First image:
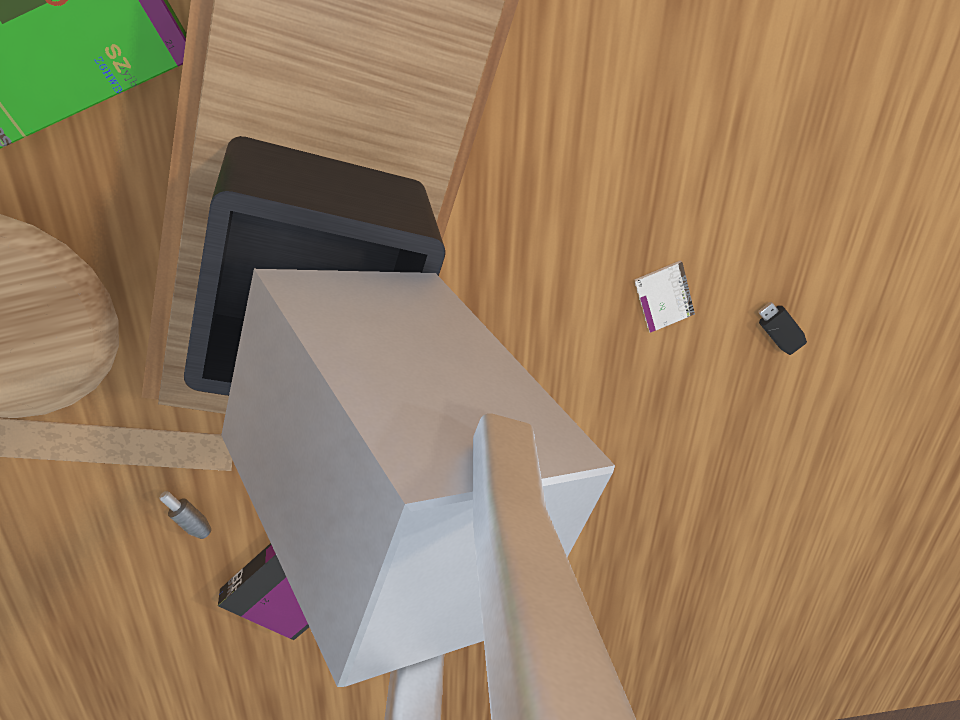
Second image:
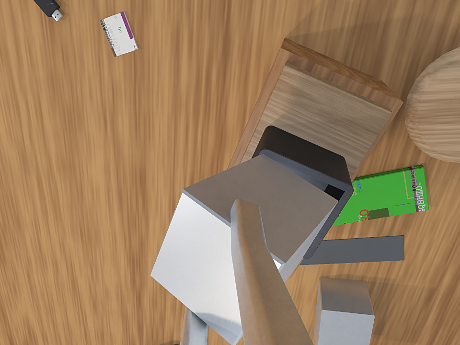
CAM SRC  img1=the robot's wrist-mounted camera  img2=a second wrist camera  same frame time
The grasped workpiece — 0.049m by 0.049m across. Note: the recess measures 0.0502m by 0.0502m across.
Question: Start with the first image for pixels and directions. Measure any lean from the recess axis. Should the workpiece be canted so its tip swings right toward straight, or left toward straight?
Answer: Right

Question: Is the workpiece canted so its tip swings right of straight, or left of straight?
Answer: Left

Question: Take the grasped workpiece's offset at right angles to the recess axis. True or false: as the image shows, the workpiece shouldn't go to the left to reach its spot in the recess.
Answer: False

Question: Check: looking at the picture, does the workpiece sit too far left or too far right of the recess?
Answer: Too far right

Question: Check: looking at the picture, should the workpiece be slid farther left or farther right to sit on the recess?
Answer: Farther left

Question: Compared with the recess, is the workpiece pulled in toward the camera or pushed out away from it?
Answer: Pushed out

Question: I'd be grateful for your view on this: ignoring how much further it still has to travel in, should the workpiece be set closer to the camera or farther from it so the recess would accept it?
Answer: closer

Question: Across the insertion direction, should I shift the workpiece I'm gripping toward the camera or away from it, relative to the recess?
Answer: I should shift it toward the camera.

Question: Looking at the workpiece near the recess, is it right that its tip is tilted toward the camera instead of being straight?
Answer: Yes

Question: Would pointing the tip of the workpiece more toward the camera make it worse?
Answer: Yes

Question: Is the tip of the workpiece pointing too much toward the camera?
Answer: Yes
